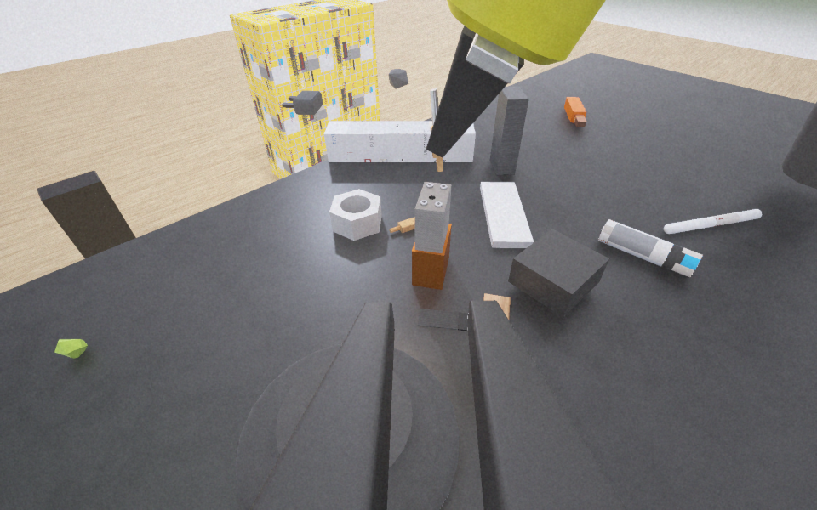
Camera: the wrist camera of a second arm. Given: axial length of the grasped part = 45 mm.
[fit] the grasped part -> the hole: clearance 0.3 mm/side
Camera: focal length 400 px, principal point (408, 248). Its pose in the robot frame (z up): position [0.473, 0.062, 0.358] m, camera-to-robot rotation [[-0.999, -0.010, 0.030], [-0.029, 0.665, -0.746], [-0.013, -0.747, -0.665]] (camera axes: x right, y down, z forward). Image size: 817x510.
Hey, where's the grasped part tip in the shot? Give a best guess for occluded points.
(440, 170)
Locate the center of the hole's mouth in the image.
(432, 197)
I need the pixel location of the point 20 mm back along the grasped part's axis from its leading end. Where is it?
(437, 136)
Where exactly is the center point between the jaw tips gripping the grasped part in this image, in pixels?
(436, 145)
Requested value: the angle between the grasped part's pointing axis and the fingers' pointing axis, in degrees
35
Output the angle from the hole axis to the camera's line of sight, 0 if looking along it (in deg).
56
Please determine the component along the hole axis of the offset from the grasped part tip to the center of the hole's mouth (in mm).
19.2
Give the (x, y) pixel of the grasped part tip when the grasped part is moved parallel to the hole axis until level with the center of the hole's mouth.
(438, 197)
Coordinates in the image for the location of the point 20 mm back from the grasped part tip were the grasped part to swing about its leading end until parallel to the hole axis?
(441, 139)
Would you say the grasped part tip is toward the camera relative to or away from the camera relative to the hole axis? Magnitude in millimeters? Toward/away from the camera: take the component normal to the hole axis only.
0.1 mm toward
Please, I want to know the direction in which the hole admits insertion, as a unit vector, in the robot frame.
[0.00, 0.00, -1.00]
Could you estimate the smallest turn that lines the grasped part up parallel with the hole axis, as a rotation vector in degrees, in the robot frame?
[-14, -6, 0]
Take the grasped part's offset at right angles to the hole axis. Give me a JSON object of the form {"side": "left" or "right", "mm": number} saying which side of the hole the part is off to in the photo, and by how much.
{"side": "right", "mm": 4.2}
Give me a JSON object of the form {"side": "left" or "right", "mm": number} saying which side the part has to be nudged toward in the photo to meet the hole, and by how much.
{"side": "left", "mm": 4.2}
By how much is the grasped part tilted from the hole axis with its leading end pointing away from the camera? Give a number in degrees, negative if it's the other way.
-14
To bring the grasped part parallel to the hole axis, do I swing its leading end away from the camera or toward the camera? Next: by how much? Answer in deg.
14 degrees away
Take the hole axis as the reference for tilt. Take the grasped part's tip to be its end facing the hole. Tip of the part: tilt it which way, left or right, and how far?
7° to the left
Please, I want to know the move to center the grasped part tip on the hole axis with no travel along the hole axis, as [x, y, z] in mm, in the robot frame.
[4.2, -0.2, 0.0]
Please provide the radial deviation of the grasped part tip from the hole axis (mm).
4.2
